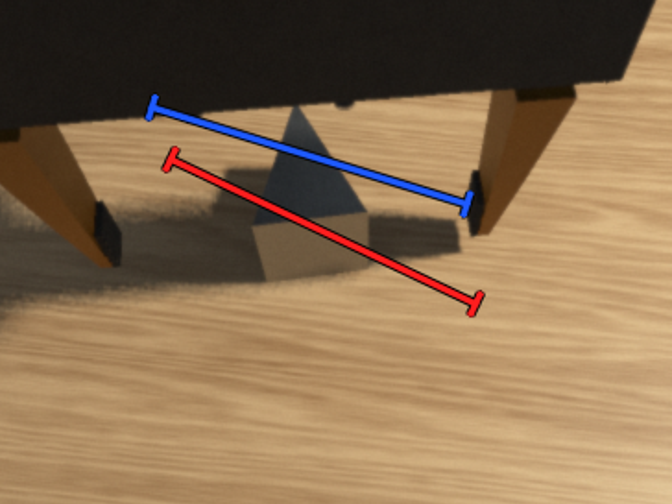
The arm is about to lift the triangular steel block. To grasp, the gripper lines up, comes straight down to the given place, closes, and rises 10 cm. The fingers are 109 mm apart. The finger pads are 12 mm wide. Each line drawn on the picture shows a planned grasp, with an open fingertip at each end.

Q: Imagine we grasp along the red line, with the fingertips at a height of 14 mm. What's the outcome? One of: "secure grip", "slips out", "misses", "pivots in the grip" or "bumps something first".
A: secure grip
